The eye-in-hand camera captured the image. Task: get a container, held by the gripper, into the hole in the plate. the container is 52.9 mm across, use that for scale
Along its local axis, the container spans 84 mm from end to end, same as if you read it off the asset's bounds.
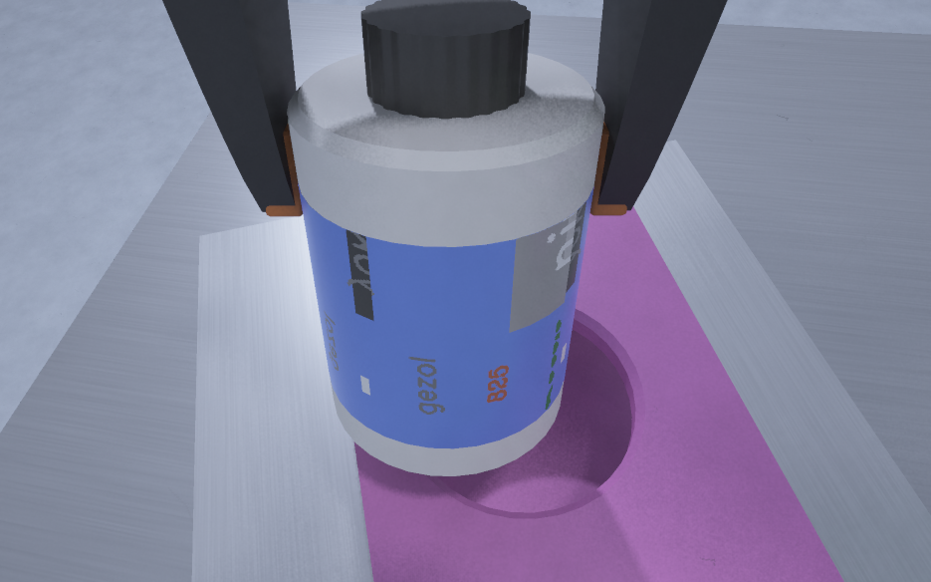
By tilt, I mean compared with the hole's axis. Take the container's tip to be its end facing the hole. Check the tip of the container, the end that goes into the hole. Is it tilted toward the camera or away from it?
Toward the camera
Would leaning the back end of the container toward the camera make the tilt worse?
No
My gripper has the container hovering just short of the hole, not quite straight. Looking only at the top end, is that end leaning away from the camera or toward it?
Away from the camera.
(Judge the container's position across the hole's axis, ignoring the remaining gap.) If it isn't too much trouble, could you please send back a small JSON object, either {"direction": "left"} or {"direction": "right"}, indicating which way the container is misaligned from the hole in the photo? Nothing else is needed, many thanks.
{"direction": "left"}
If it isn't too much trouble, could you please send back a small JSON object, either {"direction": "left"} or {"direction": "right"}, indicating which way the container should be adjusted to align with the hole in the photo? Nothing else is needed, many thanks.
{"direction": "right"}
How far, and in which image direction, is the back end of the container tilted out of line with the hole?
3° to the right
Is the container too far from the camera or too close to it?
Too close to the camera, by 3.3 mm.
